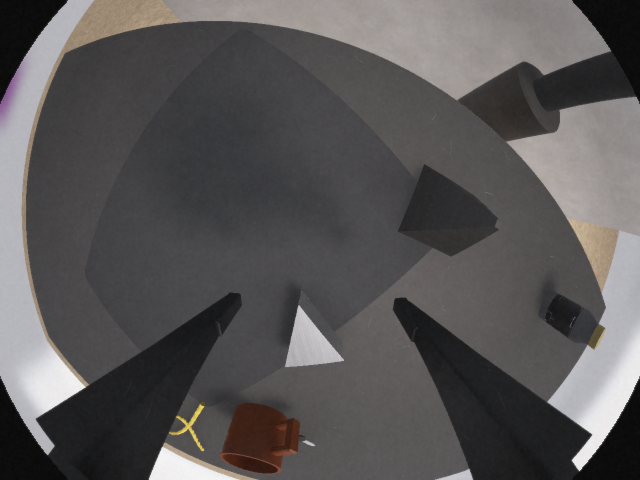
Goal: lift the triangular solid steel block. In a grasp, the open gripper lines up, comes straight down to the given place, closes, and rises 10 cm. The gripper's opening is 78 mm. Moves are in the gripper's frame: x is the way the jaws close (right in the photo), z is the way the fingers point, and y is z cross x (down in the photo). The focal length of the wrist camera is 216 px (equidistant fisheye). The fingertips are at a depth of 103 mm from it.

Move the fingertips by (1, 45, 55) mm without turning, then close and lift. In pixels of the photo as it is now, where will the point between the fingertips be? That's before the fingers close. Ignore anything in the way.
(318, 320)

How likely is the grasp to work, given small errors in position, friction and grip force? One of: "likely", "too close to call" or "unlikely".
likely

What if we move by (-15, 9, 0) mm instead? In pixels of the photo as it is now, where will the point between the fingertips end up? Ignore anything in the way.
(287, 318)

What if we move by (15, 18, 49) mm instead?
(337, 294)
